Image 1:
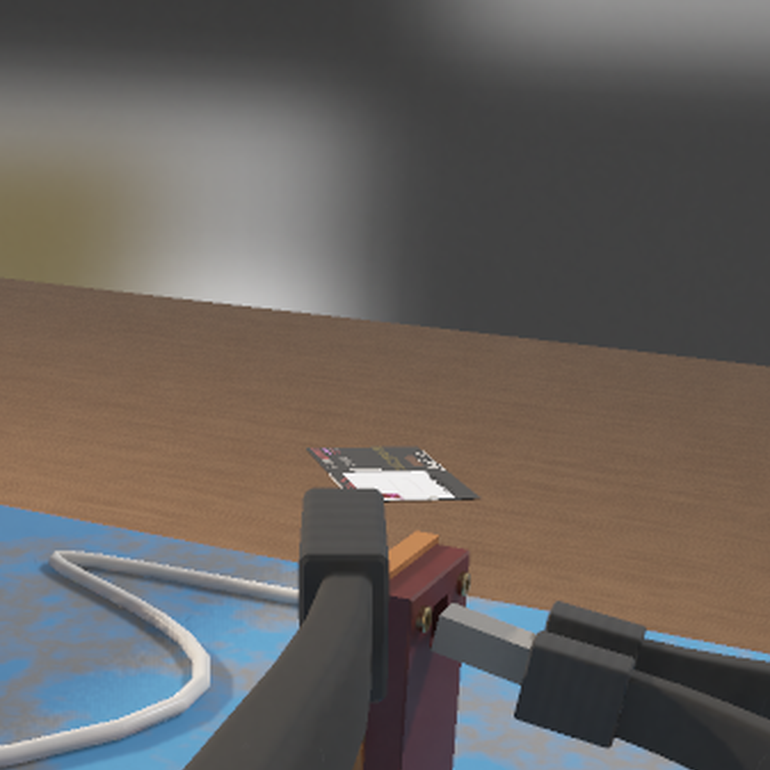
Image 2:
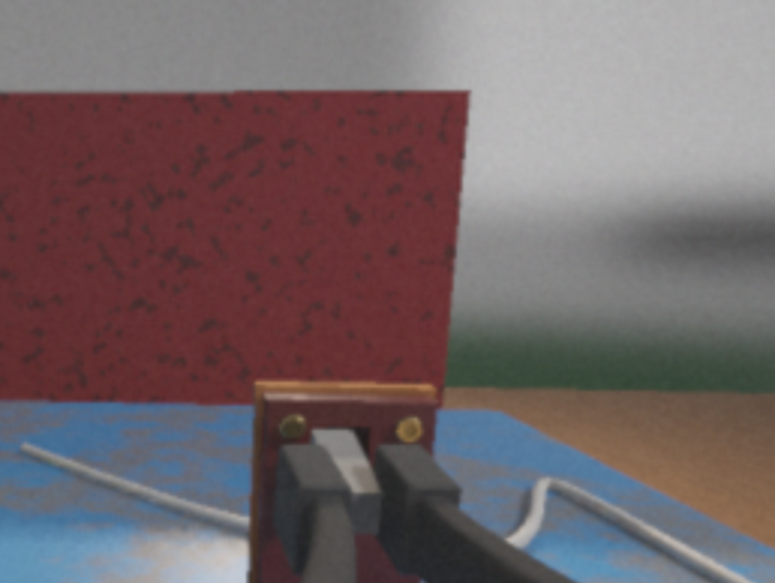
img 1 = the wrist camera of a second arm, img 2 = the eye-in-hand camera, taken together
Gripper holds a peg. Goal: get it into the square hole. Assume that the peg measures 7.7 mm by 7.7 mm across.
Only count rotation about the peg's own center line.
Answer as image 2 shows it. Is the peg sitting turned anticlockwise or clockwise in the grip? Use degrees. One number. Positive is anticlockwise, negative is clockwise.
0
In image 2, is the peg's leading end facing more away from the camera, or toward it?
Away
